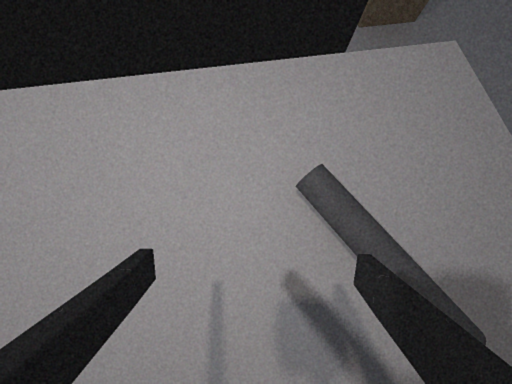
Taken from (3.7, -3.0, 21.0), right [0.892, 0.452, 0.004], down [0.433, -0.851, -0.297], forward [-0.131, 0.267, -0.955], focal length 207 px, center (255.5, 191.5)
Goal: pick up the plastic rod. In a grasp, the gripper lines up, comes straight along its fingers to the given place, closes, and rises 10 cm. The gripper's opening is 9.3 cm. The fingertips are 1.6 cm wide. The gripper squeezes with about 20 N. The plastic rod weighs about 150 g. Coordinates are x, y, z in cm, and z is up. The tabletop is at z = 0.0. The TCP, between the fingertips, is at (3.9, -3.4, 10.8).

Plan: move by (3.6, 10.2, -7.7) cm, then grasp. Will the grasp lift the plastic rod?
No.

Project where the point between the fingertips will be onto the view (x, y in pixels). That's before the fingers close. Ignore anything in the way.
(339, 177)

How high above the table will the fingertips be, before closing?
3.1 cm

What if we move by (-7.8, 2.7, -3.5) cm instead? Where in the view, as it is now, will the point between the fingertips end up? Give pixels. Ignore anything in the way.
(174, 174)

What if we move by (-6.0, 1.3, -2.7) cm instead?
(180, 201)

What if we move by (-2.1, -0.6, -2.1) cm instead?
(217, 258)

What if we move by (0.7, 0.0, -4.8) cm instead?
(264, 268)

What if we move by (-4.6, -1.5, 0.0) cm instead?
(153, 251)

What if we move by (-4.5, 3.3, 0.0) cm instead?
(207, 168)

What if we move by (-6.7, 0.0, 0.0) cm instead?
(136, 203)

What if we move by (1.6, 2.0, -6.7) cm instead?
(284, 249)
